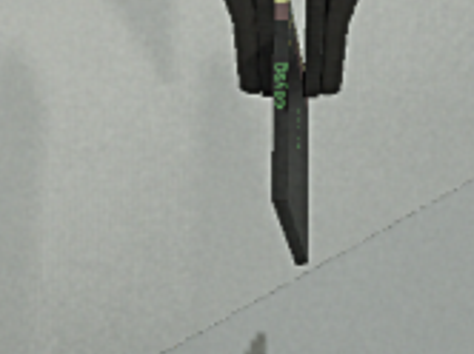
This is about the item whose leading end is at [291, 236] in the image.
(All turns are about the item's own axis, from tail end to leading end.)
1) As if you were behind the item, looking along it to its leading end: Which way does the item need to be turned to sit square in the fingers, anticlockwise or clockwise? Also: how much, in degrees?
Anticlockwise, 8°
